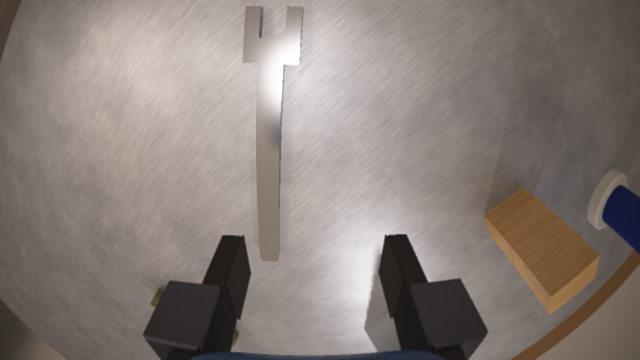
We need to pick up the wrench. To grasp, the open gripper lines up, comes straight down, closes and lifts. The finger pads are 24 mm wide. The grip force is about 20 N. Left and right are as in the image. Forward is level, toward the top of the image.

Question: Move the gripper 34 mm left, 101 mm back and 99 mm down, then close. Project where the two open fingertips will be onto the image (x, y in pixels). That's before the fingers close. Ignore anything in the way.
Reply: (248, 265) and (312, 267)

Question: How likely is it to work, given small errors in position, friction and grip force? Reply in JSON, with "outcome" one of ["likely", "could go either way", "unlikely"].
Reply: {"outcome": "unlikely"}

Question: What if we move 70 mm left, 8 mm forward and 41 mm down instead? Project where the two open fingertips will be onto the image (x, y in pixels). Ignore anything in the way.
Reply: (157, 198) and (248, 199)

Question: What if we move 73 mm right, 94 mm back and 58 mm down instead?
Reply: (365, 292) and (433, 285)

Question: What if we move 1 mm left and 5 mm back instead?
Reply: (248, 263) and (378, 262)

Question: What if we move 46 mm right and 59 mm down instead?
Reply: (337, 195) and (428, 194)
